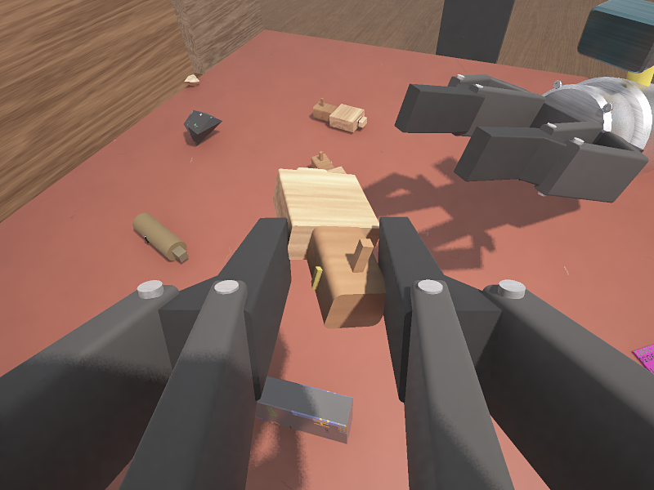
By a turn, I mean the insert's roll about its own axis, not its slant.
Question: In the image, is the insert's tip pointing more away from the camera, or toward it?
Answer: away
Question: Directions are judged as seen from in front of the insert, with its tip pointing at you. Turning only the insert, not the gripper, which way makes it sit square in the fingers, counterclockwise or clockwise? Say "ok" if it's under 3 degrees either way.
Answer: clockwise
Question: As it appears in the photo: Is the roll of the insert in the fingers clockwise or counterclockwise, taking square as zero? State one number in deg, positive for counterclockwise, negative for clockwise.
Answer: -16
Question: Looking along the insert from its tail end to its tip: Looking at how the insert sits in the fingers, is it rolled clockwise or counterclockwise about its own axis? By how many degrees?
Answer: clockwise, 16 degrees
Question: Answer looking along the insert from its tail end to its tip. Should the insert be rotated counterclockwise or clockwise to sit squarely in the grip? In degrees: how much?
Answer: counterclockwise, 16 degrees
